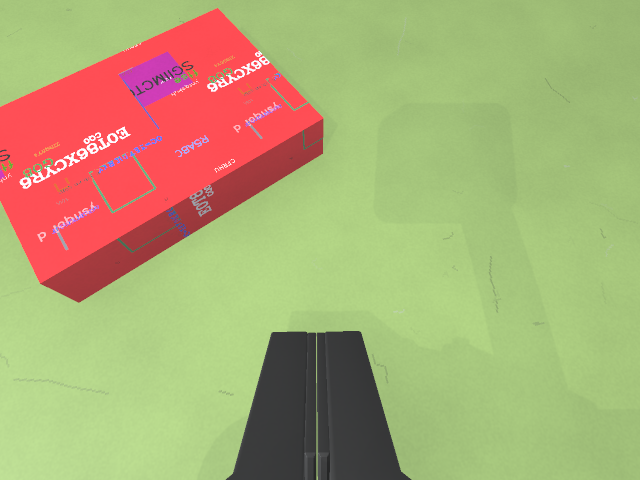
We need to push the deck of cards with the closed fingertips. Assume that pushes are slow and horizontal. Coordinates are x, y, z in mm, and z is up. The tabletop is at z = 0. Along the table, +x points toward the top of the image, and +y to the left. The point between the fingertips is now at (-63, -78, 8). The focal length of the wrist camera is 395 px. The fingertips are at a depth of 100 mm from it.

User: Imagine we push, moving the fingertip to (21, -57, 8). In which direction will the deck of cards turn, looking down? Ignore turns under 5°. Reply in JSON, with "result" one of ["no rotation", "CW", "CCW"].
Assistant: {"result": "CCW"}

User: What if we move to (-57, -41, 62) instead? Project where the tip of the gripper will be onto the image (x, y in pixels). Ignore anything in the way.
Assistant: (32, 250)

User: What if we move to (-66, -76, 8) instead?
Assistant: (306, 368)

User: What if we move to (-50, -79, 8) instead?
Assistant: (321, 306)
